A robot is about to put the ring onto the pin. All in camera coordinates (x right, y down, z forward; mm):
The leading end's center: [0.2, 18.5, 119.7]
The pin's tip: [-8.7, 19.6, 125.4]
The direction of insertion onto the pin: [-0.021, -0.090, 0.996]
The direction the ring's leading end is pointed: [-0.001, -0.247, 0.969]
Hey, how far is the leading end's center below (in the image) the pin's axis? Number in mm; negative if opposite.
-2

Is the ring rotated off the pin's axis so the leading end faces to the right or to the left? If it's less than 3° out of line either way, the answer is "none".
none

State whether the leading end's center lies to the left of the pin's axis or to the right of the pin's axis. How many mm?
9 mm right

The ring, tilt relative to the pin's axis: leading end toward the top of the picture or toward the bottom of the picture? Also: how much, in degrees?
9° up
